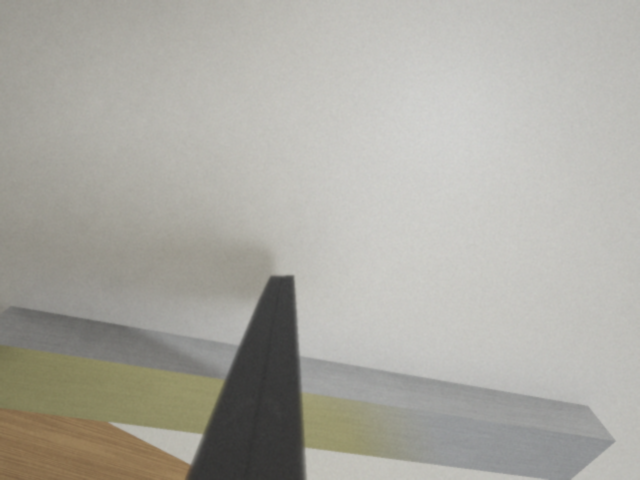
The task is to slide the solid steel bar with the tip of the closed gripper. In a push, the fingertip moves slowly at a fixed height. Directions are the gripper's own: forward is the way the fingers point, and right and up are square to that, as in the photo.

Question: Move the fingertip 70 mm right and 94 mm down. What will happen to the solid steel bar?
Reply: It slides, and turns clockwise by about 20° (seen from above).

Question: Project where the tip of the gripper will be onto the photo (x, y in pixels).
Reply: (454, 465)
